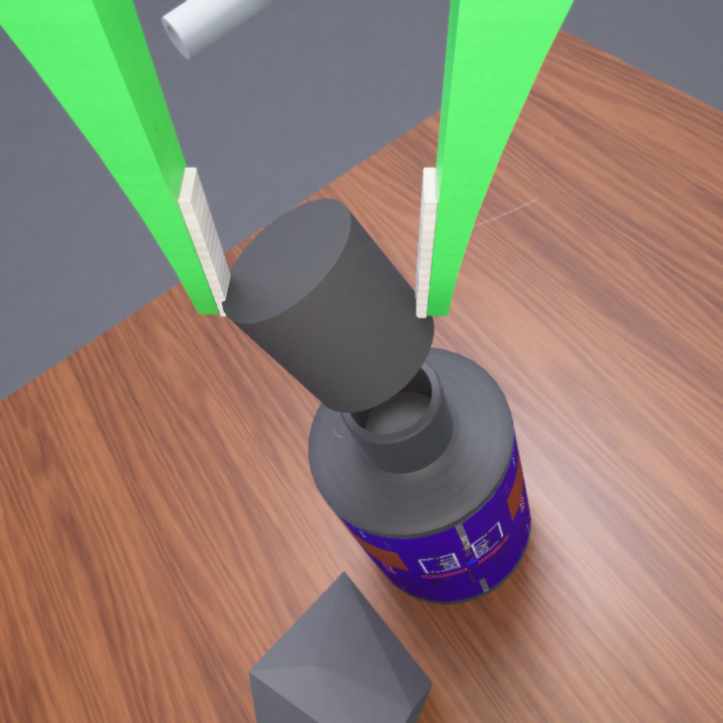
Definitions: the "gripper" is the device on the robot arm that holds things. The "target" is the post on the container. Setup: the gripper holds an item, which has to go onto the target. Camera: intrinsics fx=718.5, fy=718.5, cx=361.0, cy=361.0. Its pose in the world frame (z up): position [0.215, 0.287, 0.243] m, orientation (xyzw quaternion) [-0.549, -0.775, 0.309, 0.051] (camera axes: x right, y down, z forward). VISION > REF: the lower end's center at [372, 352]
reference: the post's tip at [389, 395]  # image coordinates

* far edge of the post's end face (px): [372, 358]
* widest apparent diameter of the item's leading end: 142 px
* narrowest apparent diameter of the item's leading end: 88 px
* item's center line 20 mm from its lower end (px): [319, 296]
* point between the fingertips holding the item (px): [323, 303]
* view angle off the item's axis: 52°
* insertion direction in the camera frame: [0.26, 0.53, 0.80]
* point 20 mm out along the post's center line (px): [369, 352]
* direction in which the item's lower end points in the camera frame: [0.55, 0.56, 0.62]
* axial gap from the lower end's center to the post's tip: 26.4 mm
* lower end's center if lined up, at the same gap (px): [362, 336]
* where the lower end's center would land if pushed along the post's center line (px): [398, 410]
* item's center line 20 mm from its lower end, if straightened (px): [347, 297]

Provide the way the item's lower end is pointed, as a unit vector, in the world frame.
[-0.01, 0.34, -0.94]

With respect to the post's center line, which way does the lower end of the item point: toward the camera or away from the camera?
toward

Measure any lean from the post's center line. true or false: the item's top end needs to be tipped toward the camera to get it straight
true

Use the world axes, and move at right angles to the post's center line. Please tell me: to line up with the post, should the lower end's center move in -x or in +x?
-x

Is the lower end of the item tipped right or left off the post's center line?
right

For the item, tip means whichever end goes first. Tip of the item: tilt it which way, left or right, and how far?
15° to the left

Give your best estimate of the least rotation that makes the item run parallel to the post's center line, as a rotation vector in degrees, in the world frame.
[-20, -1, 0]

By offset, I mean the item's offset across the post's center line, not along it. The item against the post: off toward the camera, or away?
toward the camera

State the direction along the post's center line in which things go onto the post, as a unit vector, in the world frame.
[0.00, 0.00, -1.00]

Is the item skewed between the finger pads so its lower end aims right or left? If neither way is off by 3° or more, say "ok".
right
